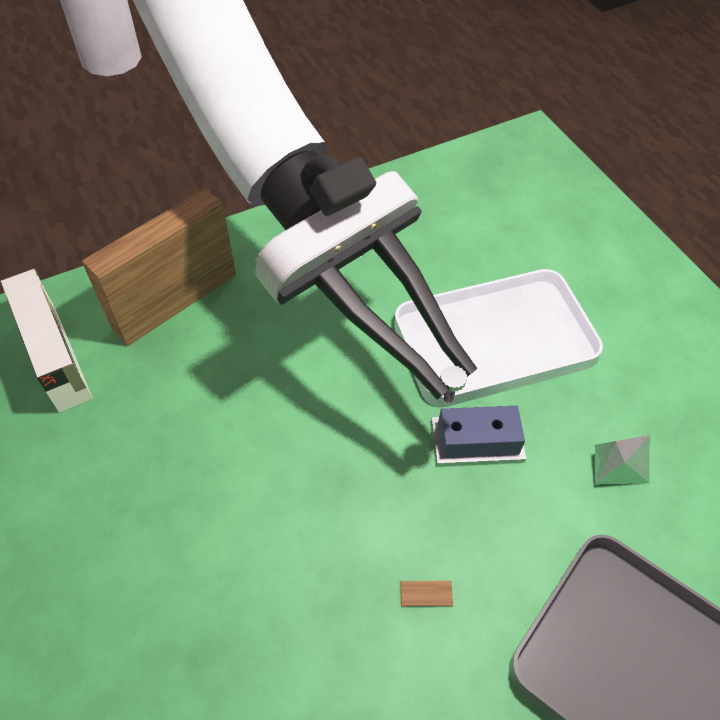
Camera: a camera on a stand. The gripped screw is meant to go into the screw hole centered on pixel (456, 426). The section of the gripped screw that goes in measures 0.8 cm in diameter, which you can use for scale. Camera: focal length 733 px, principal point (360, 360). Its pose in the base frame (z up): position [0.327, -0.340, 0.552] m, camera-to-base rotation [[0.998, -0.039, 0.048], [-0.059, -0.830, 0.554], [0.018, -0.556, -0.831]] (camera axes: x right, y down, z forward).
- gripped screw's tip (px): (448, 398)
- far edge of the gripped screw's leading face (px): (449, 394)
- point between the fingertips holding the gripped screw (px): (457, 384)
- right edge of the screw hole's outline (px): (461, 427)
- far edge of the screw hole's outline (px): (457, 421)
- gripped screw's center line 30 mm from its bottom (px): (453, 376)
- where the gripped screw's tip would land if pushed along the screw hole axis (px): (440, 430)
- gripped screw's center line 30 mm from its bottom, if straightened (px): (453, 377)
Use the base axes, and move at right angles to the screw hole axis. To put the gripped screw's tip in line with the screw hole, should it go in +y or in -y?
+y
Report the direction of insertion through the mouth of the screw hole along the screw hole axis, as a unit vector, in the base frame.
[0.00, 0.00, -1.00]
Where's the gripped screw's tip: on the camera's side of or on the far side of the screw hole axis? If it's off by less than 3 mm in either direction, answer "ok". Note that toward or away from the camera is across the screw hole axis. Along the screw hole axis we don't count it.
camera's side
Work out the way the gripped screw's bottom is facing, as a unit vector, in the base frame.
[-0.02, -0.02, -1.00]
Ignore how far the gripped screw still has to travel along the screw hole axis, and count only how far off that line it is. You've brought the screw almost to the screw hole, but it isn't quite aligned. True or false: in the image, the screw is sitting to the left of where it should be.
True
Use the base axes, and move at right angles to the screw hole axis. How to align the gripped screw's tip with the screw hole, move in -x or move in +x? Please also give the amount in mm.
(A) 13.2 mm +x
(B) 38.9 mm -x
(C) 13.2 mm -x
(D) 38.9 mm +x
A
